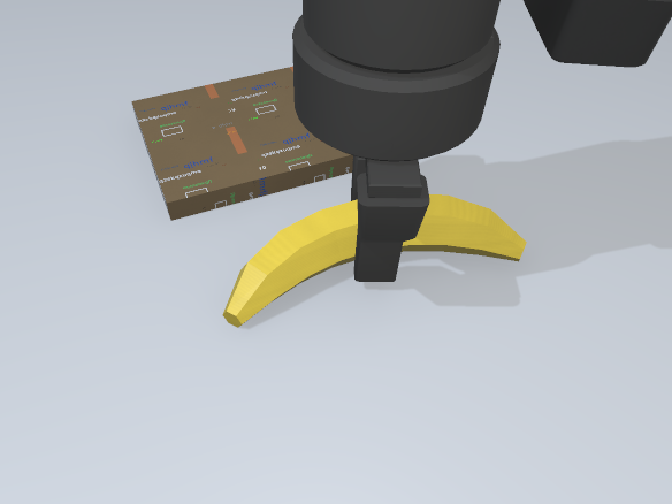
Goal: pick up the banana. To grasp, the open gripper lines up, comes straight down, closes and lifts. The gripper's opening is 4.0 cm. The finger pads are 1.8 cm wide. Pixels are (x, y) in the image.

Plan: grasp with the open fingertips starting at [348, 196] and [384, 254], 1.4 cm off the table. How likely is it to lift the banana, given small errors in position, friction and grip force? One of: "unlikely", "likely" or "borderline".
borderline
